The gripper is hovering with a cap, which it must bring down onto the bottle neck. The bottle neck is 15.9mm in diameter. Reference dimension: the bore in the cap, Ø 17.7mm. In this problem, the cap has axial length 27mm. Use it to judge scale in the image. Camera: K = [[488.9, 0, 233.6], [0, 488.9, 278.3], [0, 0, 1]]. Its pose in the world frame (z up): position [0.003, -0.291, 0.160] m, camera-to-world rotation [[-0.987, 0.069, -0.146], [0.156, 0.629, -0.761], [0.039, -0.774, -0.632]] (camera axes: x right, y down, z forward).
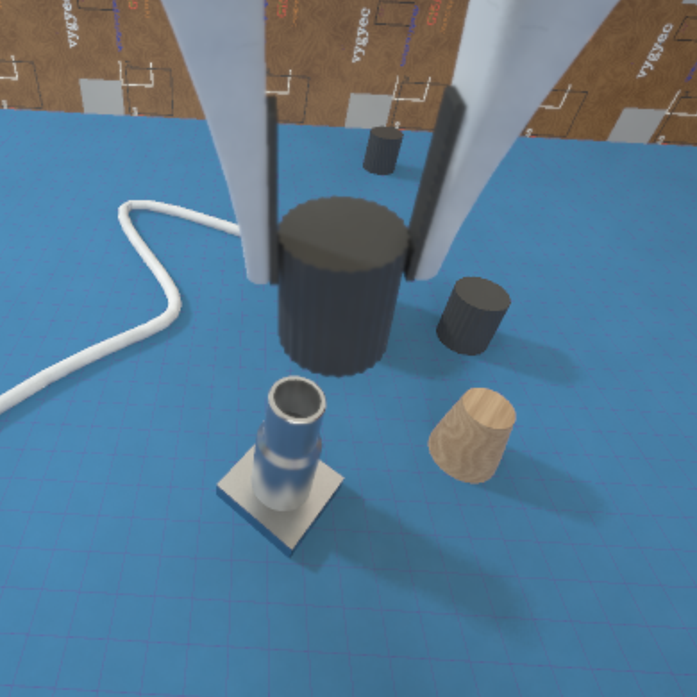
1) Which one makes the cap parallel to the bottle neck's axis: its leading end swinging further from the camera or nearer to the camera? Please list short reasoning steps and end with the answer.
Leading end at (332,334)
20 mm back along its center line: (339,261)
If it were straight, that would be at (349,258)
The difference has a component of 3.9 px nearer to the camera
At about 3.12 px/mm, that's 3.9 / 3.12 = 1.2 mm
Its top leans asin(1.2 / 20) = 3° that way, so its leading end points further from the camera
Final answer: nearer

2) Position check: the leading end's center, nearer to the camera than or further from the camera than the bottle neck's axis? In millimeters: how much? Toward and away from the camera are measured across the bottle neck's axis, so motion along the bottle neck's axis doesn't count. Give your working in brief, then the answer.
Leading end at (332,334), bottle neck at (297,398)
Gap along the axis ≈ 34.8 mm
Pushed straight on, it lands at (309,429)
Its miss has a component of 26.9 px nearer to the camera
Scale that way ≈ 3.11 px/mm
Offset = 26.9 / 3.11 = 8.6 mm
Final answer: 8.6 mm nearer

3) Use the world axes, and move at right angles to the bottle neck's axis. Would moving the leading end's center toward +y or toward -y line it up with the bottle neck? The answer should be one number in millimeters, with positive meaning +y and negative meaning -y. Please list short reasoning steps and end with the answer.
Move to the right ≈ -4.8 mm, along [-0.90, 0.43, 0.00]
Move further from the camera ≈ 8.6 mm, along [-0.43, -0.90, 0.00]
y: -4.8 × 0.43 + 8.6 × -0.9 = -9.8 mm
Final answer: -9.8

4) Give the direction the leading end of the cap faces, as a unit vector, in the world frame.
[-0.11, -0.02, -0.99]

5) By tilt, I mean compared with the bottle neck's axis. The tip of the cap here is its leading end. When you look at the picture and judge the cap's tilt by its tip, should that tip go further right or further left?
The tip should go further left.

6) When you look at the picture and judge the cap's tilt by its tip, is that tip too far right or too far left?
The tip is too far right.

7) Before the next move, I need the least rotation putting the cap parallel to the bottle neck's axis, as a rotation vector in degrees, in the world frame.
[1, -6, 0]

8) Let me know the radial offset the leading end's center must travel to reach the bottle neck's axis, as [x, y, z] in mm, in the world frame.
[0.6, -9.9, 0.0]

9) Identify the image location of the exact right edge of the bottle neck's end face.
(326,405)

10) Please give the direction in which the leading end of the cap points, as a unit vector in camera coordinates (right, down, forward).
[0.07, 0.75, 0.66]
